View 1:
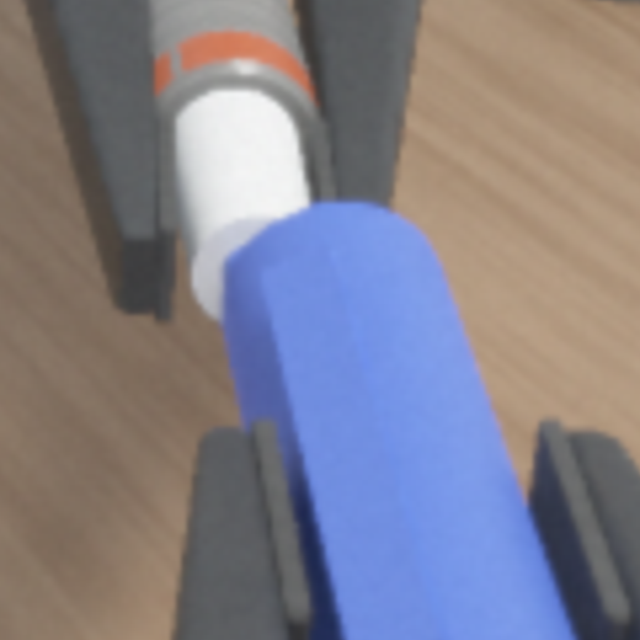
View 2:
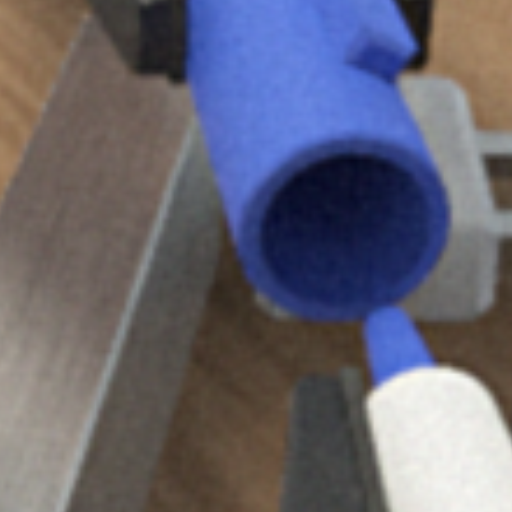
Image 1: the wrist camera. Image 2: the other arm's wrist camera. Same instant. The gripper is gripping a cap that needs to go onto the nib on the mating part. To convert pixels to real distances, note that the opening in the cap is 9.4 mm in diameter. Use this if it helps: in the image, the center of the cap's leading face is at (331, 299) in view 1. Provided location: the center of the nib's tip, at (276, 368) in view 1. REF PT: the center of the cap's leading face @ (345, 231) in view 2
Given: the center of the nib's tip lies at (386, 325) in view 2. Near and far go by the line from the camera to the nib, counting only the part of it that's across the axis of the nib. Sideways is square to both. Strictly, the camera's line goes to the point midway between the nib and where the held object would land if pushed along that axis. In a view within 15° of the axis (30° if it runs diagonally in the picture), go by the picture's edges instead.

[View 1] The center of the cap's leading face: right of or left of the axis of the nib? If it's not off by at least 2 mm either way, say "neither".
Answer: Right
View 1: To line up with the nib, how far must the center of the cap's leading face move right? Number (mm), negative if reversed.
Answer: -4
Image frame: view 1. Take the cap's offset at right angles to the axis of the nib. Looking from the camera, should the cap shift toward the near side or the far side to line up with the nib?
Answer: Far side
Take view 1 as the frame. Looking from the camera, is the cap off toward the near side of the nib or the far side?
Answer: Near side
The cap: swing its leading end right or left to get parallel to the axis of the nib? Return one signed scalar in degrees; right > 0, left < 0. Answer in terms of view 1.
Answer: 1
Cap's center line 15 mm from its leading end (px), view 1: (374, 453)
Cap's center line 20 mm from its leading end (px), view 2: (286, 76)
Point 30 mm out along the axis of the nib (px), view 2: (301, 93)
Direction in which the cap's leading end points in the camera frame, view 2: [0.07, 0.55, -0.83]
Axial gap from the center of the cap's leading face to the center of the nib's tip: 2 mm
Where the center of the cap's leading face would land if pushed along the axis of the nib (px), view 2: (350, 245)
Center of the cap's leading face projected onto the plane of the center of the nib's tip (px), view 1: (328, 285)
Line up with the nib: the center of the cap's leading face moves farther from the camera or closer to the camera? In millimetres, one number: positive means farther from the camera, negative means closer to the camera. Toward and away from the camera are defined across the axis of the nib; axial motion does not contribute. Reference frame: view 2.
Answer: 6
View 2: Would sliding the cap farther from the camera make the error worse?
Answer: No
